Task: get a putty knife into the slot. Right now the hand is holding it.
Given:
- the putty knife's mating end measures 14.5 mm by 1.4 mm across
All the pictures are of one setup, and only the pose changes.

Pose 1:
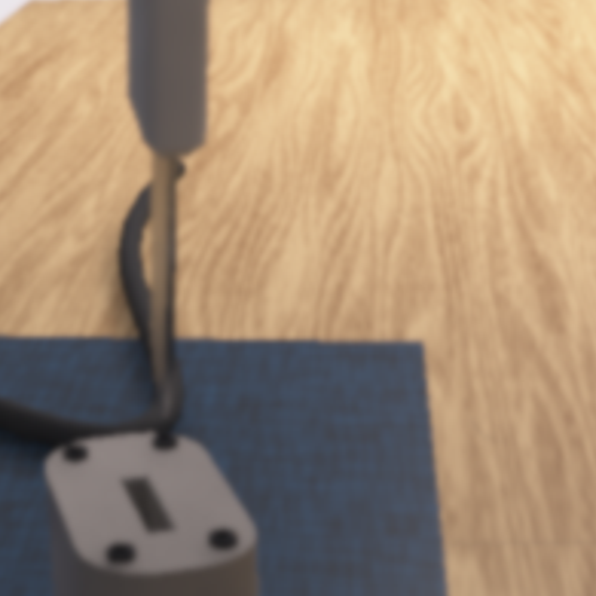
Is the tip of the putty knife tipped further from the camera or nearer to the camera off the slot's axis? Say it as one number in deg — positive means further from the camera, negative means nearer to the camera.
9
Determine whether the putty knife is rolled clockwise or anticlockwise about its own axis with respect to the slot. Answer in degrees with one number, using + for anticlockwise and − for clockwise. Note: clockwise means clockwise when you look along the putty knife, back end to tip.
-6

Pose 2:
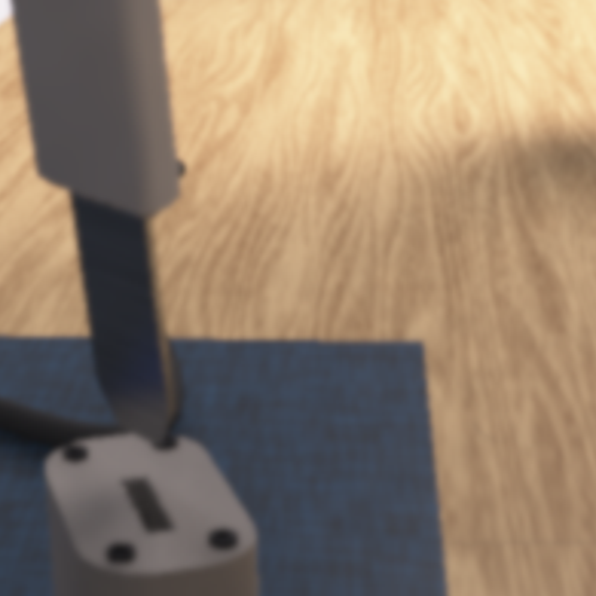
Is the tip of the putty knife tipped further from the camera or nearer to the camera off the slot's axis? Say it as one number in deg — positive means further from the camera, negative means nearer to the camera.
13
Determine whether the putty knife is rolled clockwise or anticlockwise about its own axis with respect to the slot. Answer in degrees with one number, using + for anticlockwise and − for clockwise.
35

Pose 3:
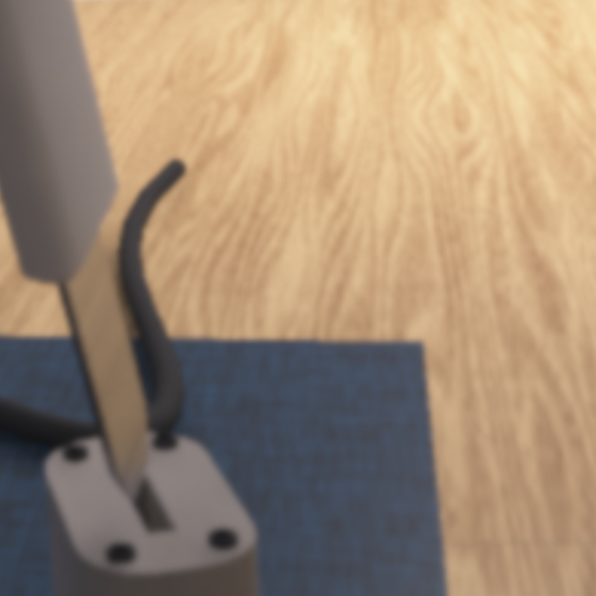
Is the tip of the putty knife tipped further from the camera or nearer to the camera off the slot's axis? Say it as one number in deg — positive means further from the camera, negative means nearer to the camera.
15
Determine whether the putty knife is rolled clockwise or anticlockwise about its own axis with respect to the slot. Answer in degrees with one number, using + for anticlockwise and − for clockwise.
-30

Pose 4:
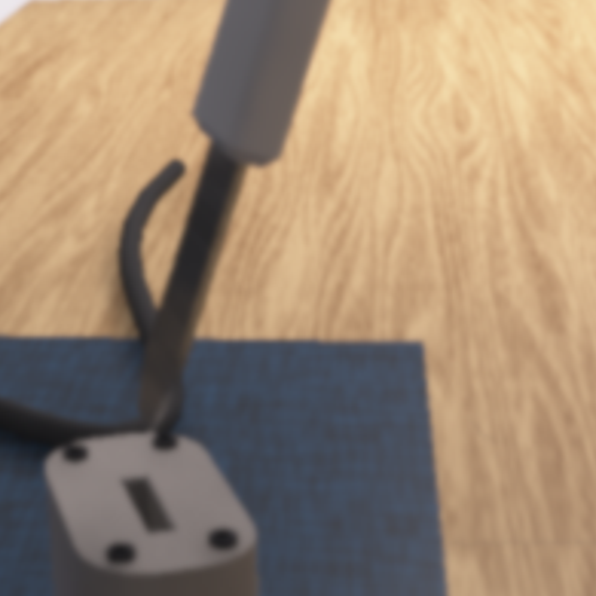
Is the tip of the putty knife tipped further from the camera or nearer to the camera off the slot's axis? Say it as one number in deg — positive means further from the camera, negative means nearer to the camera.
-4
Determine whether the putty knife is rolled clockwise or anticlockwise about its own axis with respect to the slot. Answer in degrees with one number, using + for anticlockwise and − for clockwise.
0

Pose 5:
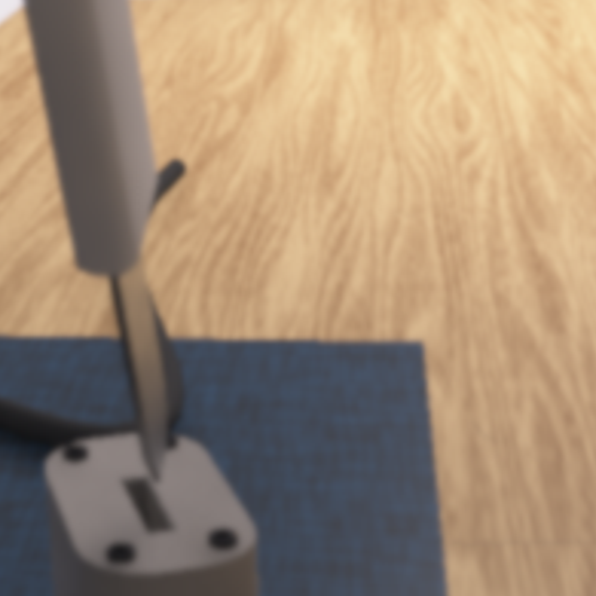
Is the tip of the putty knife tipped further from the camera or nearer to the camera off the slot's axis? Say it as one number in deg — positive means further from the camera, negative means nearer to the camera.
19
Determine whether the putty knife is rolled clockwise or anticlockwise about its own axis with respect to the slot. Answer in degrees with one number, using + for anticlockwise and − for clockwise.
-23

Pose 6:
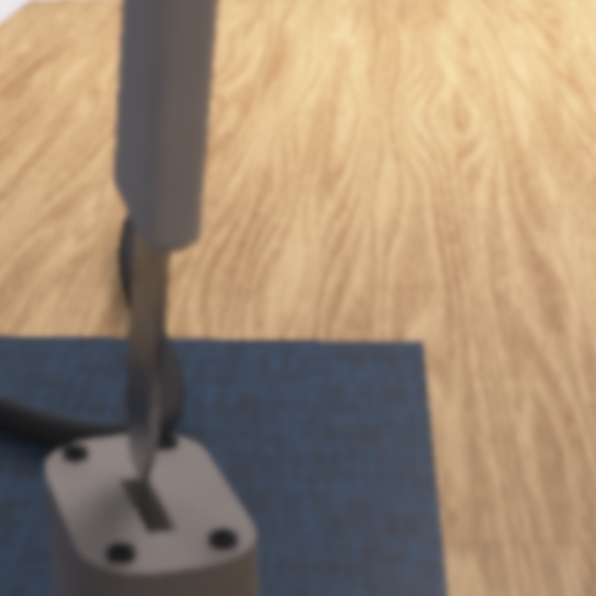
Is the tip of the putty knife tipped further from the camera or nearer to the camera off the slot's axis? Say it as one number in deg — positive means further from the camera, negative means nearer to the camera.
10
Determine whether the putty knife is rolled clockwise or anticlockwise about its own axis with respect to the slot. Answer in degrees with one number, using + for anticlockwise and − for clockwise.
0

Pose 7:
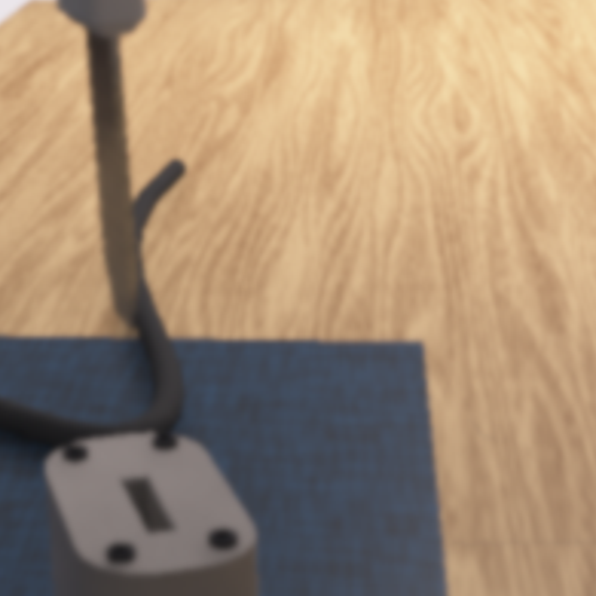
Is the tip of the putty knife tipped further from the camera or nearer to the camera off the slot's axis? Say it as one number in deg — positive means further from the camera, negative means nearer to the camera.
-2
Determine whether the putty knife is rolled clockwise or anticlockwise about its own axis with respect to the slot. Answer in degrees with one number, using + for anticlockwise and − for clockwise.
2

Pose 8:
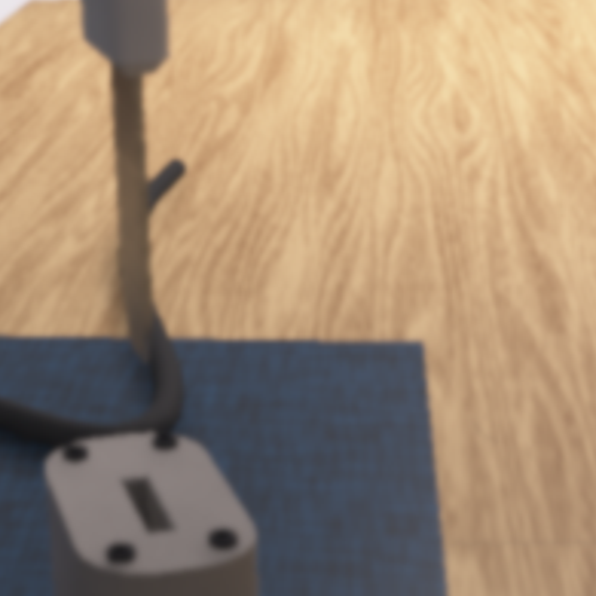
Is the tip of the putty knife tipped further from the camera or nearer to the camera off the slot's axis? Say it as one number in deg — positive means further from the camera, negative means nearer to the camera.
0
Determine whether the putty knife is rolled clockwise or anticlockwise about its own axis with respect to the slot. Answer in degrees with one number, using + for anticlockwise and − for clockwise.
0
